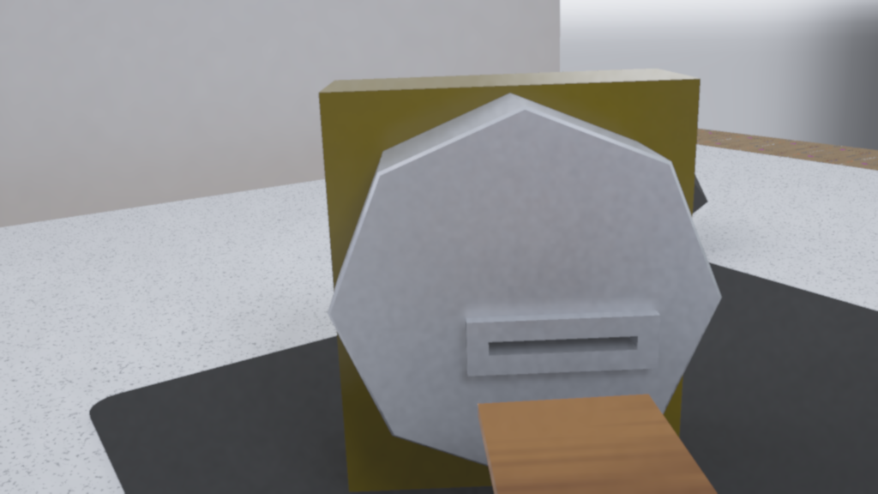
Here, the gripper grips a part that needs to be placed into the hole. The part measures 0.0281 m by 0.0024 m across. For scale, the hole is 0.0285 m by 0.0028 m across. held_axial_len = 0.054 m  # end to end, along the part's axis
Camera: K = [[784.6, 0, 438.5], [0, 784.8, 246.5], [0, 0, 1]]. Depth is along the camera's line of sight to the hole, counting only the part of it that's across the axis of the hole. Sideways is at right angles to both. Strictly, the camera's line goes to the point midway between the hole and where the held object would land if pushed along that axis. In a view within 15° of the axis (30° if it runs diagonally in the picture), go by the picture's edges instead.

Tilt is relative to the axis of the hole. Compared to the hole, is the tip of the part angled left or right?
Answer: Left.
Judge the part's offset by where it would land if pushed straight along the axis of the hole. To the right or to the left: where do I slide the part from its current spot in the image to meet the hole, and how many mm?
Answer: To the right, 4 mm
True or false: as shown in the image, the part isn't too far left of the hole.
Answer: False
